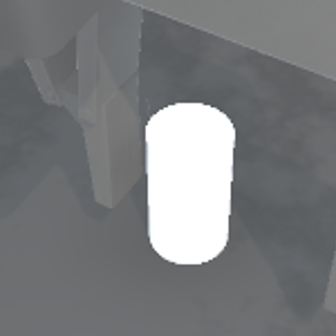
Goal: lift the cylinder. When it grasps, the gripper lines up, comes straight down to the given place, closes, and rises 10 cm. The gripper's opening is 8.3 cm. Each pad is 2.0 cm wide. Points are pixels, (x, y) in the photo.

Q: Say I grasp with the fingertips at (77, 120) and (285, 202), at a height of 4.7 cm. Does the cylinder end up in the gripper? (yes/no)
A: yes
